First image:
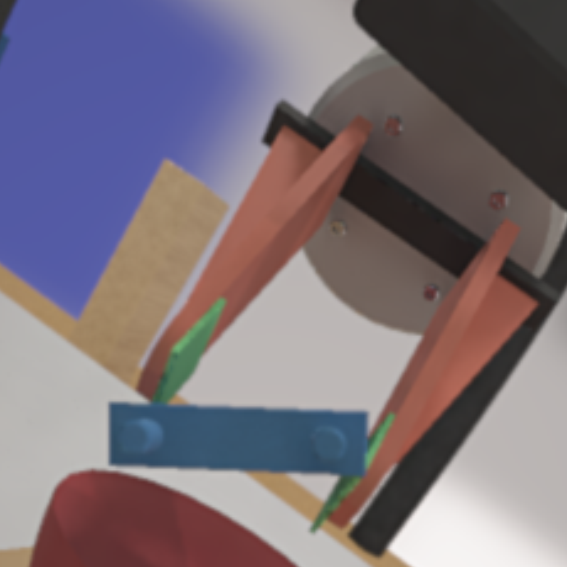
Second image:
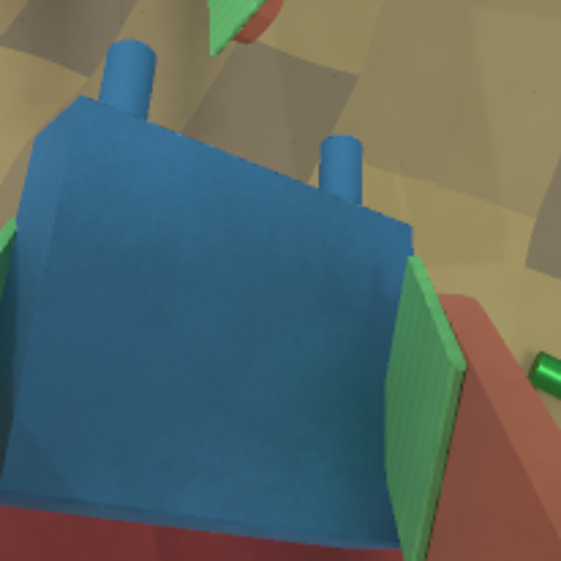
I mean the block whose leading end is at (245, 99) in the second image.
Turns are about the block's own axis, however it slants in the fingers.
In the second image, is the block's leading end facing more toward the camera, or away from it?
Away
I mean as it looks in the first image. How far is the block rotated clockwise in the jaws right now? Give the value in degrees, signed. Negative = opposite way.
-31.5
